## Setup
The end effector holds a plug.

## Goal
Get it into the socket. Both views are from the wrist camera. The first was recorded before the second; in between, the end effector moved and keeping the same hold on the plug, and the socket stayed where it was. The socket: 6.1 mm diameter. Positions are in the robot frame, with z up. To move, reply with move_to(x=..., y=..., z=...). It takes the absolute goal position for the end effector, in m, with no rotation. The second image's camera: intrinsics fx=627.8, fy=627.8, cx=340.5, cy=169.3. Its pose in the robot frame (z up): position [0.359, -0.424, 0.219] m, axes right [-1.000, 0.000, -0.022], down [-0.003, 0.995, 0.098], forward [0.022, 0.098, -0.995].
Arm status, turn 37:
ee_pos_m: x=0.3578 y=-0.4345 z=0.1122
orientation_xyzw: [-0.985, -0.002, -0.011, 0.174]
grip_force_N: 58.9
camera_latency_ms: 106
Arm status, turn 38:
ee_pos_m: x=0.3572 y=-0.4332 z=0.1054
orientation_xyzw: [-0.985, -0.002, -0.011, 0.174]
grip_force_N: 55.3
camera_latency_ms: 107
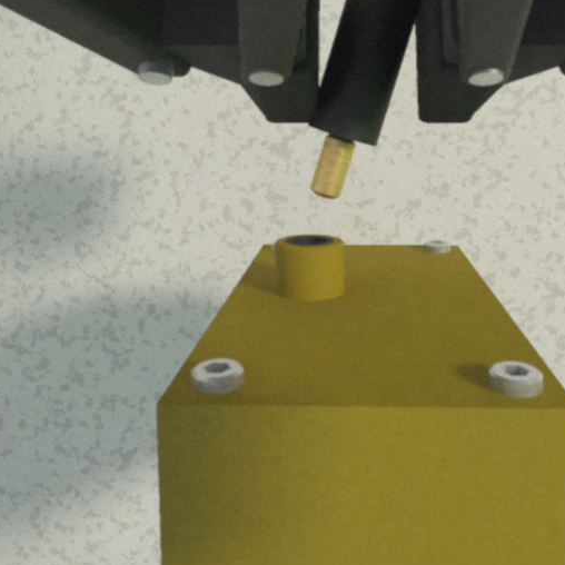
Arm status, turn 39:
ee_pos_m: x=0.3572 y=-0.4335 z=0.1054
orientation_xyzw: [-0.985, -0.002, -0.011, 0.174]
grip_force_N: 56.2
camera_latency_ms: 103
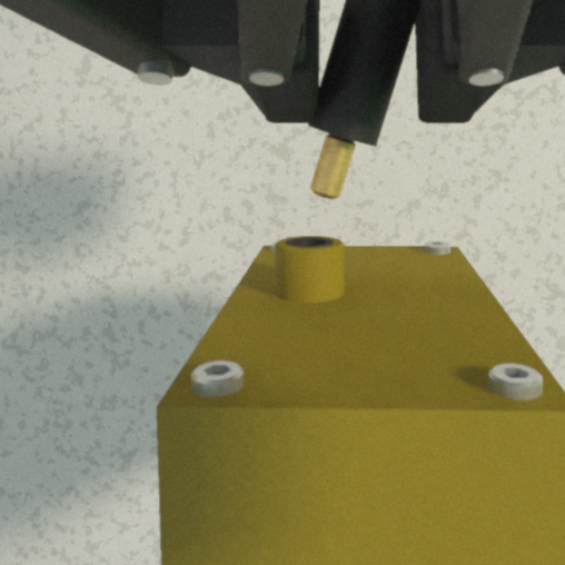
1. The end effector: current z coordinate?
0.1054 m

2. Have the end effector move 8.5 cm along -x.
move_to(x=0.2722, y=-0.4335, z=0.1054)
